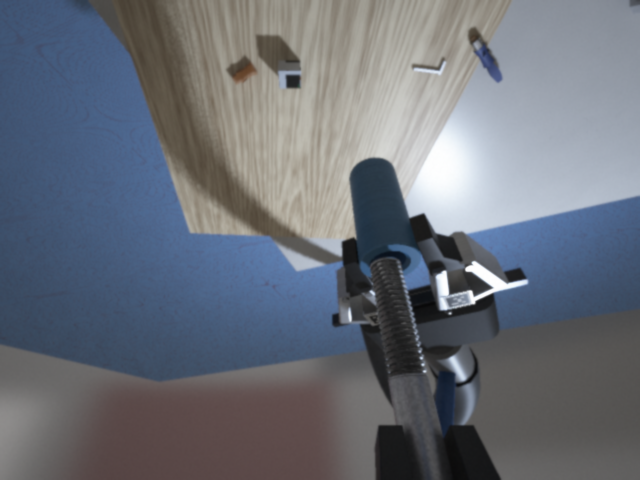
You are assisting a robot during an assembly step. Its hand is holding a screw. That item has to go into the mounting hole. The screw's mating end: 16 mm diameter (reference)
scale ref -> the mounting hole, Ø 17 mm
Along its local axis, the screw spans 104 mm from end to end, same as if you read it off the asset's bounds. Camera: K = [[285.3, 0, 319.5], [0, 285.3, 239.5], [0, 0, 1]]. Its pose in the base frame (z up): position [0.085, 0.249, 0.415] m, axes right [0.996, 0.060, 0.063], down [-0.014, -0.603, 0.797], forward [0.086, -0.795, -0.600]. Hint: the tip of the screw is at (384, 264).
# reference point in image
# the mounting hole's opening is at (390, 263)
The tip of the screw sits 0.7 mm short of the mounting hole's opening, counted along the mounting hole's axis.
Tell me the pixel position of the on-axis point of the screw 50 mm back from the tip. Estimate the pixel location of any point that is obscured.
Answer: (406, 370)

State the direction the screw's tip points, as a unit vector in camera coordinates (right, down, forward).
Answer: [-0.04, -0.80, 0.59]

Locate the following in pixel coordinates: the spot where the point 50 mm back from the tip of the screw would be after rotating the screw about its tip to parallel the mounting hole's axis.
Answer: (404, 368)

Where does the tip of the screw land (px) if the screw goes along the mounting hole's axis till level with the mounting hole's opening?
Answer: (384, 263)

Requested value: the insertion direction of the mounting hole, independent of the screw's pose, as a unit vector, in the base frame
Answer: [0.06, -0.06, -1.00]

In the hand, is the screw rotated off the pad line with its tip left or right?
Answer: Left

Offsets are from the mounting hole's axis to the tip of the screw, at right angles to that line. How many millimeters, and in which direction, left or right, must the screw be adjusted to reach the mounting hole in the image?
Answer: 2.6 mm, right

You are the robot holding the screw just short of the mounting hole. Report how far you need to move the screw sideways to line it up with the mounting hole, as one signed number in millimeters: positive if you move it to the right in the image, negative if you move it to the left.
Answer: +2.6 mm

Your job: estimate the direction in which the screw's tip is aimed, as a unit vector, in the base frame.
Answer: [0.02, 0.01, -1.00]

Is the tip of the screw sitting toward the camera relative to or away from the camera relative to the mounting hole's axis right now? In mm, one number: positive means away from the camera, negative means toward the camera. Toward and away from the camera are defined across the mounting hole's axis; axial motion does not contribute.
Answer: -0.9

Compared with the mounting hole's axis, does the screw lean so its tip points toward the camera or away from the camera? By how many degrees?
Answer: Toward, 5°

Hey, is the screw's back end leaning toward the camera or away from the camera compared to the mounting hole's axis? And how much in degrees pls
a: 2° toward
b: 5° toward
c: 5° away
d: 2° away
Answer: c

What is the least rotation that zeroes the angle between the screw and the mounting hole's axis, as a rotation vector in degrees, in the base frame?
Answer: [-4, -2, 0]
